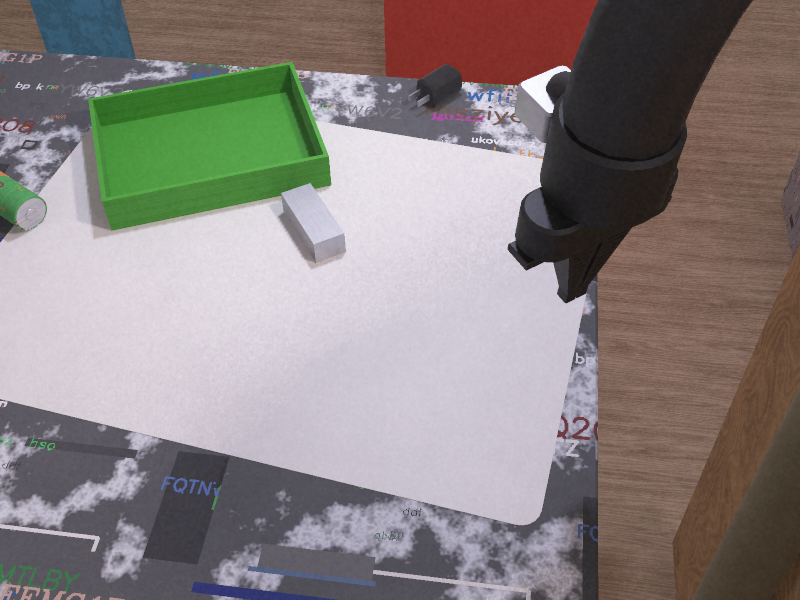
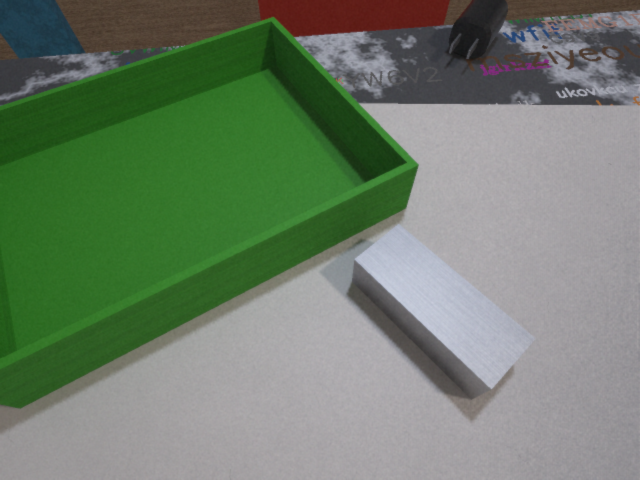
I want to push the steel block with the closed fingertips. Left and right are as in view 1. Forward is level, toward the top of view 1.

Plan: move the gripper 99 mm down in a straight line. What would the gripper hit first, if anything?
Nothing
